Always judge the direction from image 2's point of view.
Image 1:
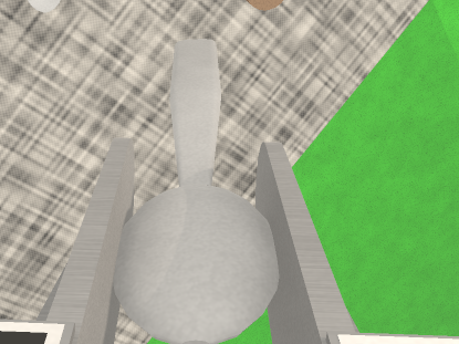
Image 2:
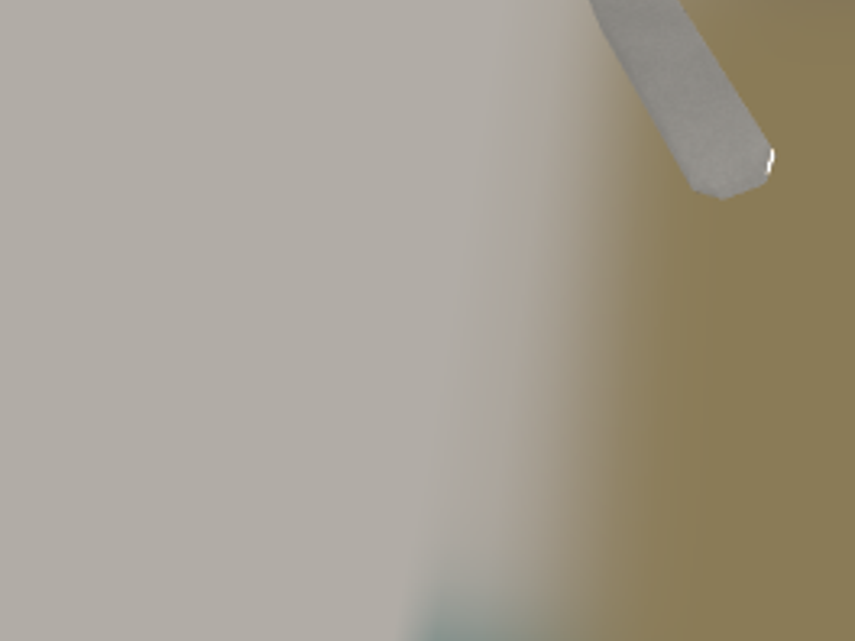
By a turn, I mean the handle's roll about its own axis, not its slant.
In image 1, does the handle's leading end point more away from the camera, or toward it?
away
